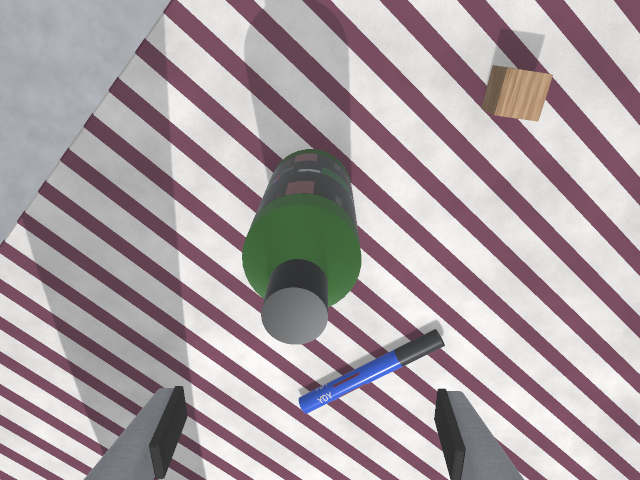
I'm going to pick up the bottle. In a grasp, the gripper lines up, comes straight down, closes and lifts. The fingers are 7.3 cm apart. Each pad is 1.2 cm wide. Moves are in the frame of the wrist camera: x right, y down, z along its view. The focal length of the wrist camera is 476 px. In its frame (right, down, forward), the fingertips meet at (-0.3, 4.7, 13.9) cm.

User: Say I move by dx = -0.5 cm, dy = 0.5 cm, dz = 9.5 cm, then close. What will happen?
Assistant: The fingers miss it, and close on air.

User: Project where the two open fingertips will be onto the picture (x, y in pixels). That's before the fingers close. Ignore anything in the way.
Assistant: (230, 345) and (378, 346)

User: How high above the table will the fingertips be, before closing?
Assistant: 15.6 cm

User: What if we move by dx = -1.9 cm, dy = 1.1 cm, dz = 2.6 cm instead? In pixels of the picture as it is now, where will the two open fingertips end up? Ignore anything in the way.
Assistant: (153, 407) and (362, 410)
